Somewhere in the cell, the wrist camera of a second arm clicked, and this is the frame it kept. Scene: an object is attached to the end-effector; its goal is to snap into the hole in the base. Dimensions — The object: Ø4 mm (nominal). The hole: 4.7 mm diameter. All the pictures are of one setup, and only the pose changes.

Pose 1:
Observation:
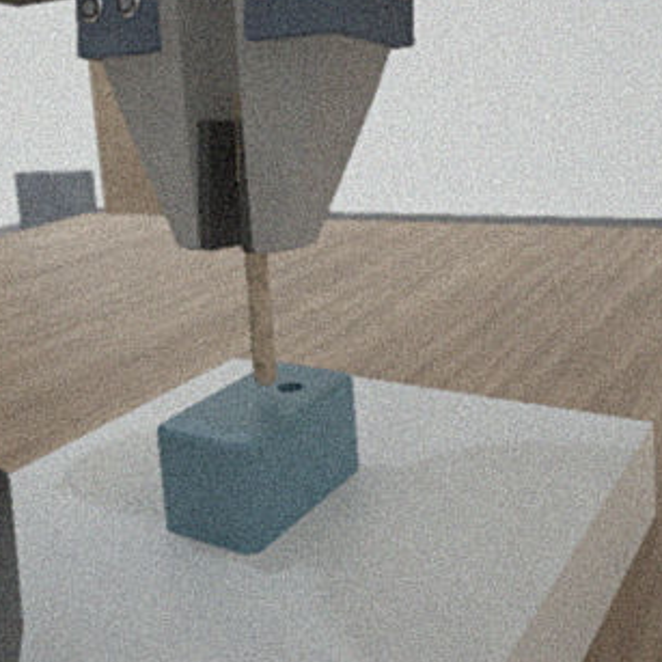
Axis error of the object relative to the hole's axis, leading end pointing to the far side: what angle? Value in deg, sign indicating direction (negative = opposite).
-15
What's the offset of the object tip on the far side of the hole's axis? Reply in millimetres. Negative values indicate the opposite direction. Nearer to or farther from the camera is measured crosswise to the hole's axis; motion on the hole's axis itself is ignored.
-3.4
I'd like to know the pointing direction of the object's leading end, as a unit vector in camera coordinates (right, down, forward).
[0.07, 0.99, -0.12]

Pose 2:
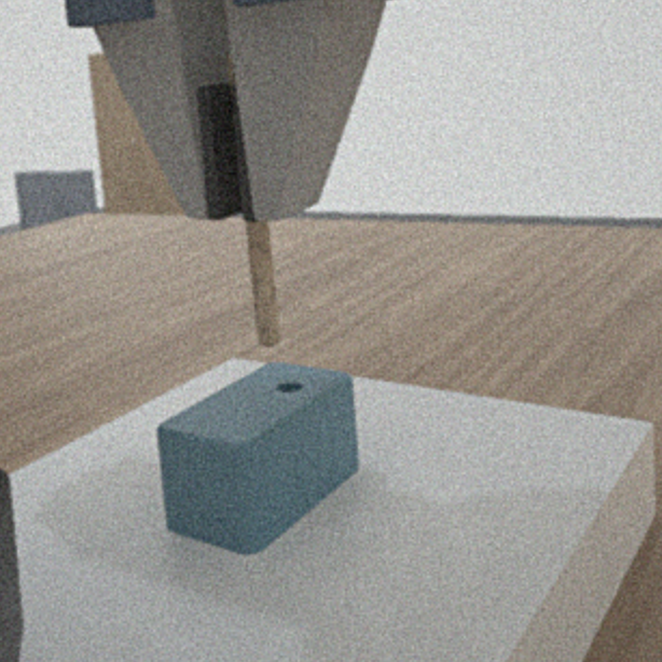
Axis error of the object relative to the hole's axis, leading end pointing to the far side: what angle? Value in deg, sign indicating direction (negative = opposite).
-1
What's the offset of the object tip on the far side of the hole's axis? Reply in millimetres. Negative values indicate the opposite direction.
0.3
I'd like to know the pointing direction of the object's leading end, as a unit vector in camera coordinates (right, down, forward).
[0.11, 0.99, 0.12]

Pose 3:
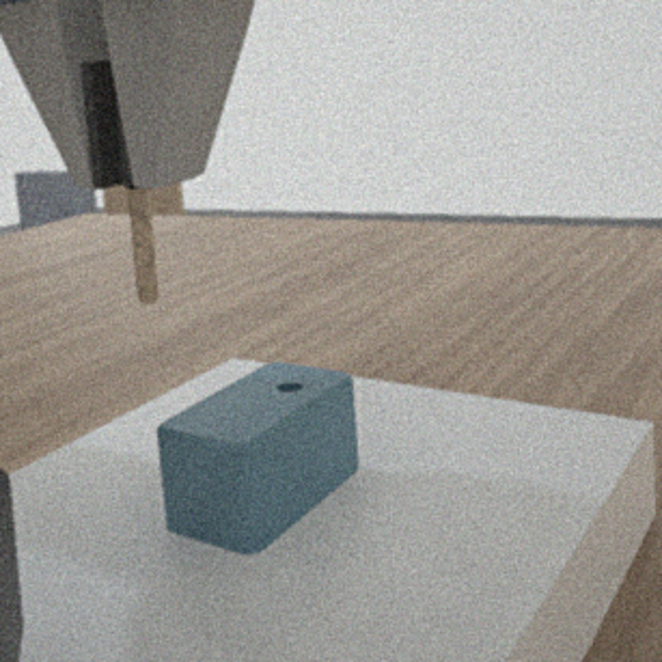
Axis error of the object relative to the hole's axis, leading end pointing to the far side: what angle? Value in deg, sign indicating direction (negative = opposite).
5
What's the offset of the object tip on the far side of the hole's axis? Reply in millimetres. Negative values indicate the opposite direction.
14.3
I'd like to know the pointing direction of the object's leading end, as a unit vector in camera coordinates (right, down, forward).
[0.07, 0.97, 0.23]

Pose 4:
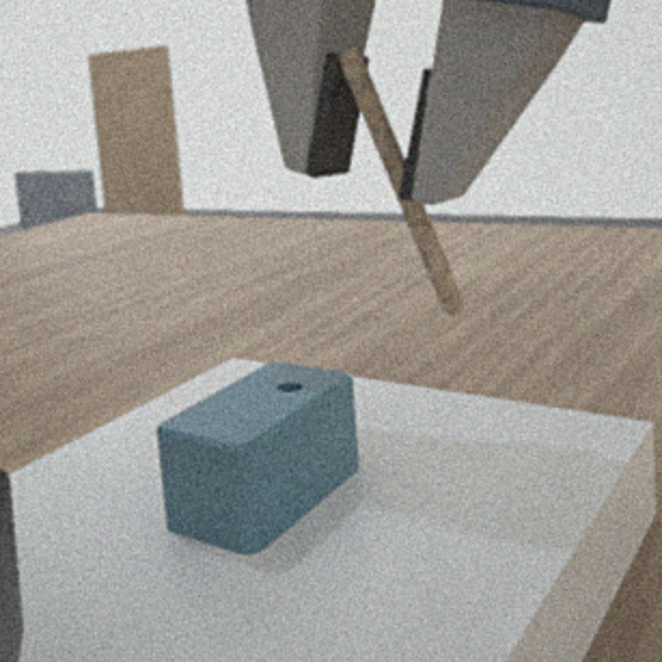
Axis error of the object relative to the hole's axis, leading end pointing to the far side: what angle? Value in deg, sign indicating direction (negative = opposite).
-2
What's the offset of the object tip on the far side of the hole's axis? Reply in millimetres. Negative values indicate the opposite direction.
10.4
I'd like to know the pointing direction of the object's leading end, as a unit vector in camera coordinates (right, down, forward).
[0.39, 0.92, 0.05]

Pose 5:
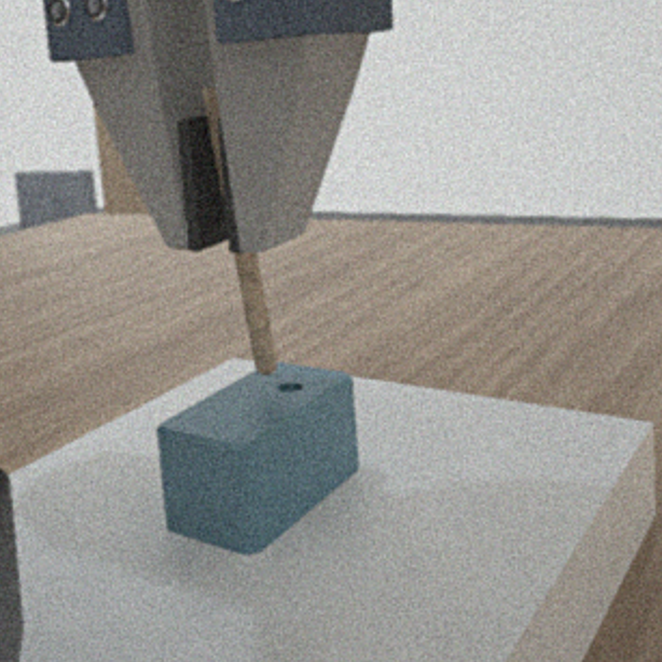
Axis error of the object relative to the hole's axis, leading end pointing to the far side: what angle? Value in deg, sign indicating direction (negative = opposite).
-3
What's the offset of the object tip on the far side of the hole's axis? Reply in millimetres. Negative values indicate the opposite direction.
0.6
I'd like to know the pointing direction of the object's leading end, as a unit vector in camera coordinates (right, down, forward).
[0.19, 0.98, 0.08]

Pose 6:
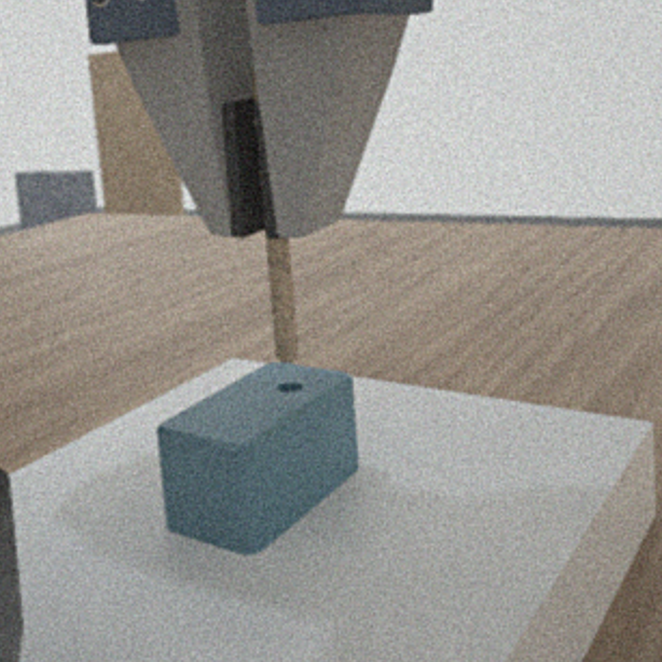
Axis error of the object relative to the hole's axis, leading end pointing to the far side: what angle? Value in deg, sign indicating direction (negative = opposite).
0
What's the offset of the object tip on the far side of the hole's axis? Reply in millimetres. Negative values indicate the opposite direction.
0.0
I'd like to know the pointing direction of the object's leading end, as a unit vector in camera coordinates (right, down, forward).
[0.09, 0.99, 0.13]

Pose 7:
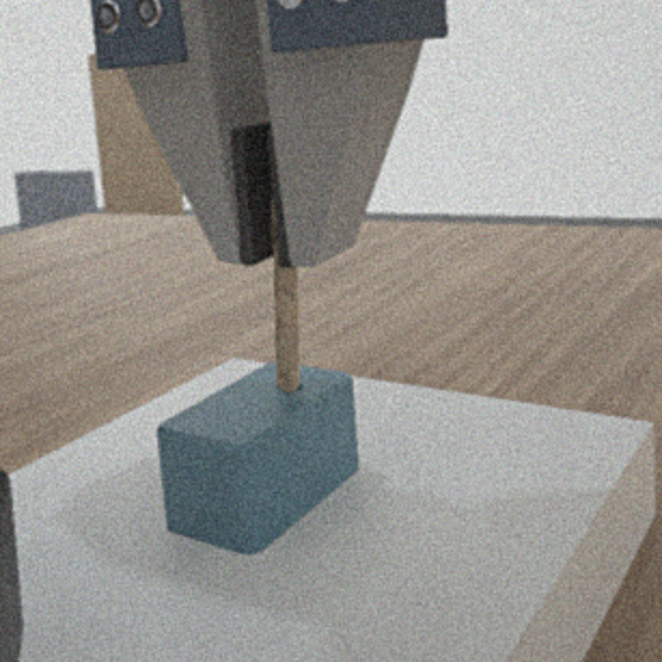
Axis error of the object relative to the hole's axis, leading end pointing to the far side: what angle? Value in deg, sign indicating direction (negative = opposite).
-2
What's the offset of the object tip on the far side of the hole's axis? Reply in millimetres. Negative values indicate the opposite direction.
-2.8
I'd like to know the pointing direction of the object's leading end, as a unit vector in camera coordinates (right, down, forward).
[0.03, 0.99, 0.11]

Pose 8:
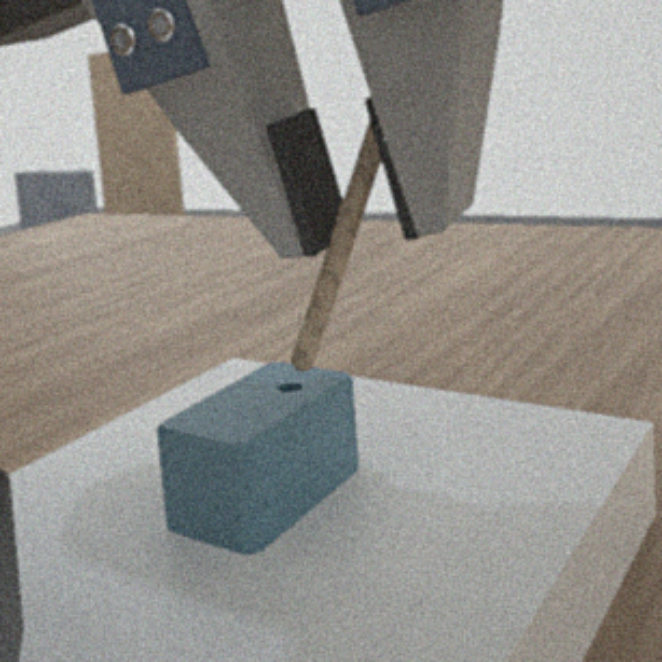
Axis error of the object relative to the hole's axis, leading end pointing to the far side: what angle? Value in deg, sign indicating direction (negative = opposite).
1
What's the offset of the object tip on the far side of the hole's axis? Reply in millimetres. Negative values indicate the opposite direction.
-2.3
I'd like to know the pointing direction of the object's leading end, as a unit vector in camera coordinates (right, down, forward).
[-0.28, 0.94, 0.17]
